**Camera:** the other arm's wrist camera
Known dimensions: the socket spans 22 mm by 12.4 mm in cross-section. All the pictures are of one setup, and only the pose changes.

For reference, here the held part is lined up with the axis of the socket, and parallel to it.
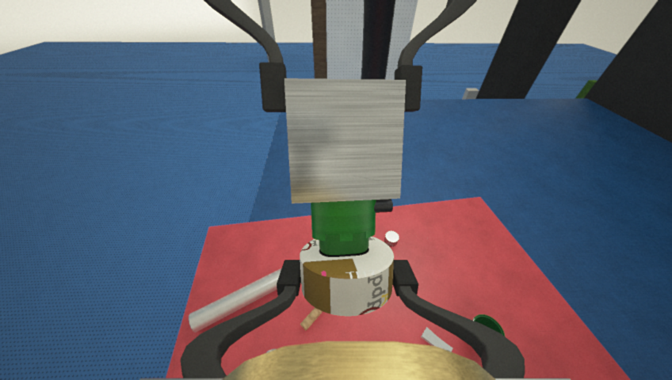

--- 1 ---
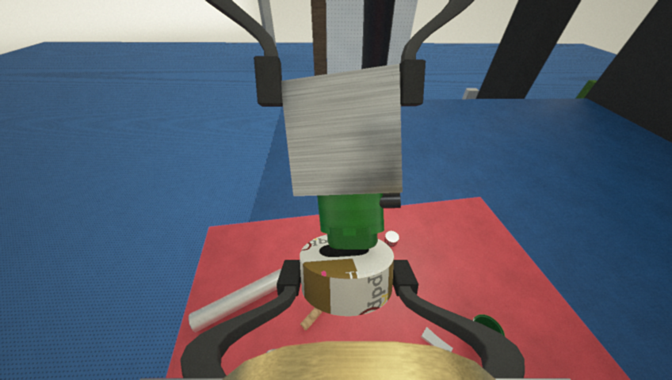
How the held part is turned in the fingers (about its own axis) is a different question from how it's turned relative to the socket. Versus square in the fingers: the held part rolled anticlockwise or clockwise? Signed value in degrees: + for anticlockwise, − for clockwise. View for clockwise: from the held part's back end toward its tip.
-18
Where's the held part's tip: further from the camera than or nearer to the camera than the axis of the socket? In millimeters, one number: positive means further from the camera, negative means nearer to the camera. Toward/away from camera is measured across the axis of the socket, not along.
-0.4
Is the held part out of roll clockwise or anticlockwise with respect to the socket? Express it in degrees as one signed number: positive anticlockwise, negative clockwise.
-18
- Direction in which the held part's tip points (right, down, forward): [0.08, 0.98, 0.19]
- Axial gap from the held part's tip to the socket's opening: 3.2 mm

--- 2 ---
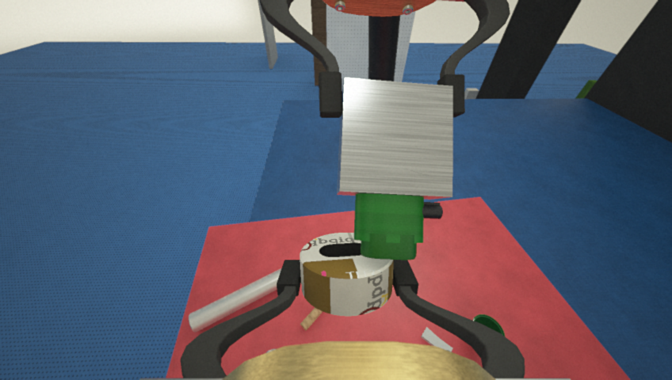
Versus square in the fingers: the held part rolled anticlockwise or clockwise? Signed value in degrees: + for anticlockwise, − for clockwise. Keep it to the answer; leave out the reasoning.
-3
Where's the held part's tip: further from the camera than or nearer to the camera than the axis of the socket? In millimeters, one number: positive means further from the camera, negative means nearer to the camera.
-8.6
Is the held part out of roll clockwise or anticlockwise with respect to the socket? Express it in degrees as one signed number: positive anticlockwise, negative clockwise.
-4
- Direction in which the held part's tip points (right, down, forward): [-0.05, 0.99, -0.09]
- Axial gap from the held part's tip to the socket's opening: 2.3 mm

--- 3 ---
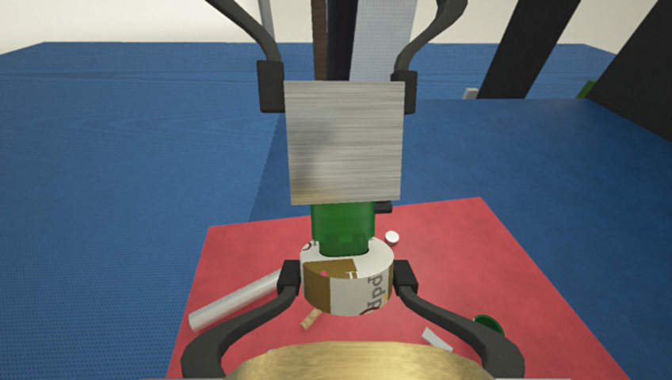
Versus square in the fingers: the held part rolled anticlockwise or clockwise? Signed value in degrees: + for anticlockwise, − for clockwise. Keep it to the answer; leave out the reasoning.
-9
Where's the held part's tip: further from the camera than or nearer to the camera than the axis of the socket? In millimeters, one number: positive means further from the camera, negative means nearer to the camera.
-0.1
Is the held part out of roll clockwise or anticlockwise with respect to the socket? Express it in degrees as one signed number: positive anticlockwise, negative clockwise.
0
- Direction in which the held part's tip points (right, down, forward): [0.02, 0.98, 0.22]
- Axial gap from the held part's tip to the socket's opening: 0.2 mm

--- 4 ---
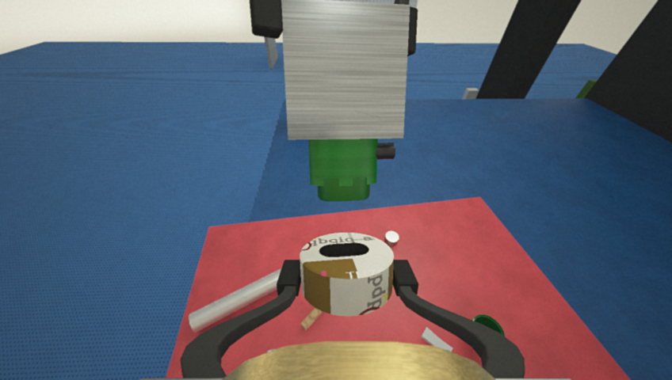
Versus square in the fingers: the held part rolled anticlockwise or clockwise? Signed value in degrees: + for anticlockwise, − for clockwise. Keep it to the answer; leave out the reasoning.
-18
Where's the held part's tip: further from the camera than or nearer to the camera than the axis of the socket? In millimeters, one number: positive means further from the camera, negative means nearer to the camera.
-0.1
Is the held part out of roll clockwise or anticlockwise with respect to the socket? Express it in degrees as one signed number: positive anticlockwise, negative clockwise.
0
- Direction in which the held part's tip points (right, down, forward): [0.01, 0.98, 0.22]
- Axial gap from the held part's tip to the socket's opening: 23.5 mm

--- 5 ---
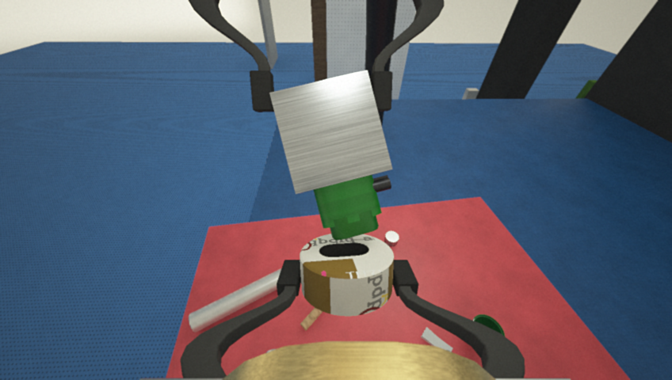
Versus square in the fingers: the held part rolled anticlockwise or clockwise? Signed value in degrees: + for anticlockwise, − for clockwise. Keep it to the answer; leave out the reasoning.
-1
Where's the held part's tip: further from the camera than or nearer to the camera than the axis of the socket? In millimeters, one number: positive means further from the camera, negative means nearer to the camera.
5.0
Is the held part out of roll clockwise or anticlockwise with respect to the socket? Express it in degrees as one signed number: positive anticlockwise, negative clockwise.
-2
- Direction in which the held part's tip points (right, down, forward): [0.25, 0.97, 0.01]
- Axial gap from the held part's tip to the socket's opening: 5.5 mm

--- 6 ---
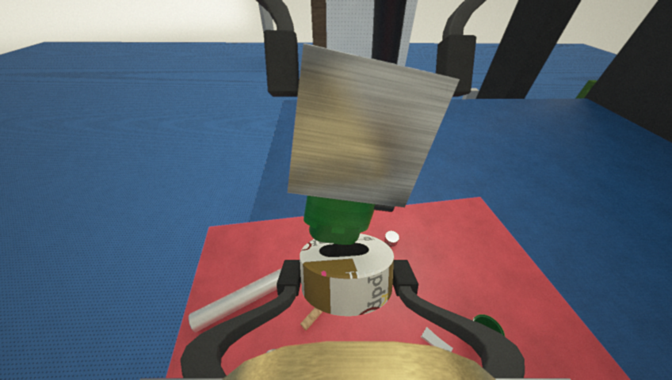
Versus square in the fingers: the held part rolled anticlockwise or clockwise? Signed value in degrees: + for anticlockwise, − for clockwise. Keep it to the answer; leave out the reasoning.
-2
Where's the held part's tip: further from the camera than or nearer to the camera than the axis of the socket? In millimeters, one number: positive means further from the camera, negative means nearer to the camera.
-0.8
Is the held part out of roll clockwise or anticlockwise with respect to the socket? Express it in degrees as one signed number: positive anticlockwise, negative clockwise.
-1
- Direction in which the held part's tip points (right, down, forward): [-0.19, 0.84, 0.51]
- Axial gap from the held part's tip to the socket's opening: 7.7 mm

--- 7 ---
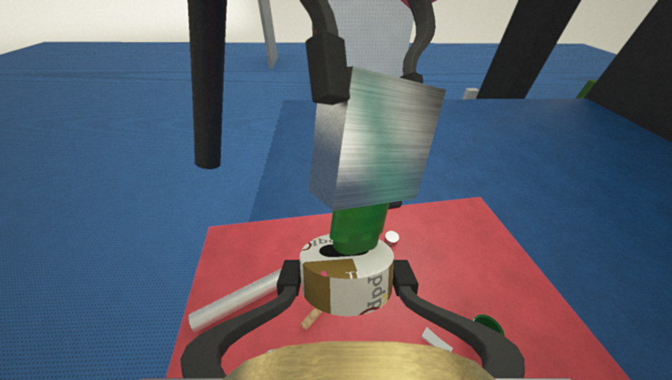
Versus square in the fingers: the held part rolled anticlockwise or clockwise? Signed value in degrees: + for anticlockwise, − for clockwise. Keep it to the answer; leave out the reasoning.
-16
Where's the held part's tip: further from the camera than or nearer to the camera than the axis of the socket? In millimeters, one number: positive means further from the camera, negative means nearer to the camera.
0.8
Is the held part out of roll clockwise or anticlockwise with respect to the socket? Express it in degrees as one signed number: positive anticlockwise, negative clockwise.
25
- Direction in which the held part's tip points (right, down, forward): [-0.13, 0.93, 0.35]
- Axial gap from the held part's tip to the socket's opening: 1.9 mm
